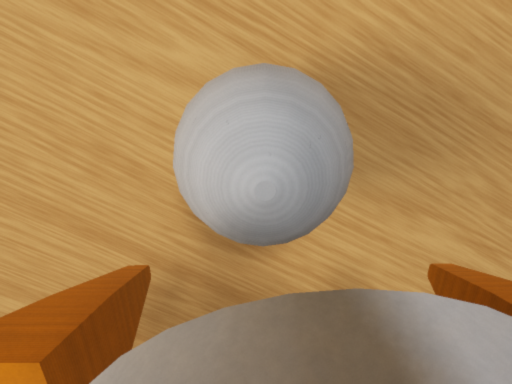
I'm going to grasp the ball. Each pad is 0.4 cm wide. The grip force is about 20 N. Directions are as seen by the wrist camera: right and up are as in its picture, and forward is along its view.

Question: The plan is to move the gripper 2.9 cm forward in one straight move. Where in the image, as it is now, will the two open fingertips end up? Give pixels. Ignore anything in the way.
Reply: (173, 252) and (387, 251)

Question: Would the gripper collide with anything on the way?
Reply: No

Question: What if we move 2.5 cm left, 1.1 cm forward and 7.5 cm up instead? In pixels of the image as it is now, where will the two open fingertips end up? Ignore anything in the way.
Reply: (88, 45) and (337, 44)

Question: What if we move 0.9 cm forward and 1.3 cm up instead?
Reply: (158, 227) and (414, 225)

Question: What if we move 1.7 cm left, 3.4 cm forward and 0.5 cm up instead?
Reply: (137, 239) and (343, 238)

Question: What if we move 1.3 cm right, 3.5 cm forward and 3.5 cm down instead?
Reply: (208, 332) and (412, 331)

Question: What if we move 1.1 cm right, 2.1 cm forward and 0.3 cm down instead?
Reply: (197, 264) and (426, 262)

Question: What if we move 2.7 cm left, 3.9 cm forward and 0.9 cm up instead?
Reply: (119, 226) and (317, 225)

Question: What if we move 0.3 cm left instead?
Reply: (140, 270) and (418, 269)
